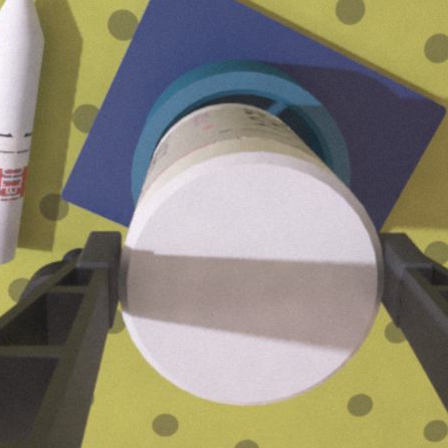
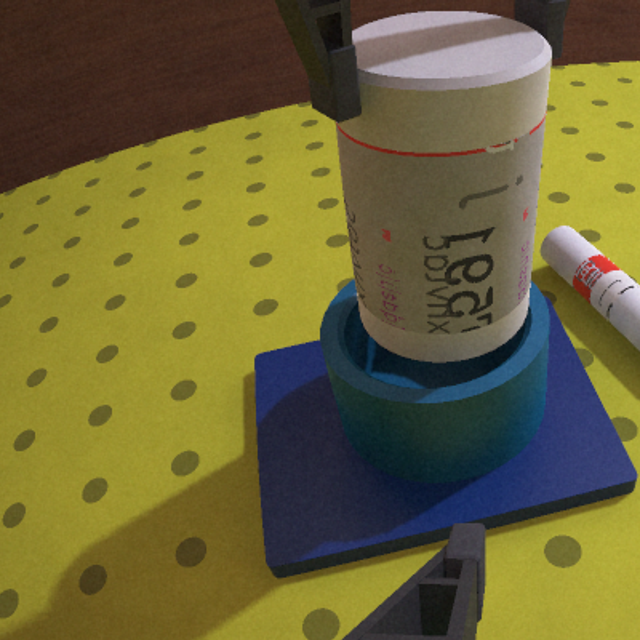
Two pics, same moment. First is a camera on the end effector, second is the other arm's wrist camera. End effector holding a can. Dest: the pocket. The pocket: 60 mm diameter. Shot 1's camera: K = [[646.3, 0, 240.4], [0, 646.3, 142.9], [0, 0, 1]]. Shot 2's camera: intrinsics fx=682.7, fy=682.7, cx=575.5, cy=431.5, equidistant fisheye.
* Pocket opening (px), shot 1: (242, 181)
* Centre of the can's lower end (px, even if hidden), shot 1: (230, 183)
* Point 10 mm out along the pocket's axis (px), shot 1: (244, 190)
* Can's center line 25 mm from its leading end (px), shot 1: (234, 202)
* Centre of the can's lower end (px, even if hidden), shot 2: (444, 305)
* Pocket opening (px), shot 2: (433, 317)
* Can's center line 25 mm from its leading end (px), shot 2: (442, 243)
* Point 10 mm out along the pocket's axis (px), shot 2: (431, 293)
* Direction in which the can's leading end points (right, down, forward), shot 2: [-0.11, 0.61, 0.79]
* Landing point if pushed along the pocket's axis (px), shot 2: (444, 312)
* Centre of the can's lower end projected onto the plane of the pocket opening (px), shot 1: (229, 181)
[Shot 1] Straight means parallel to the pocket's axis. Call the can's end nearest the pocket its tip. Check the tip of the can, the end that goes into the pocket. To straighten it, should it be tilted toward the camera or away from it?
Toward the camera
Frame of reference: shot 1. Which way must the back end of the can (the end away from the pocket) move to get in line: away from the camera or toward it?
Away from the camera
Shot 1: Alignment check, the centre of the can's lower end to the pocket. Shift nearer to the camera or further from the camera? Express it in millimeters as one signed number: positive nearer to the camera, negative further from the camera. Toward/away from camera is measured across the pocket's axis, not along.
-1
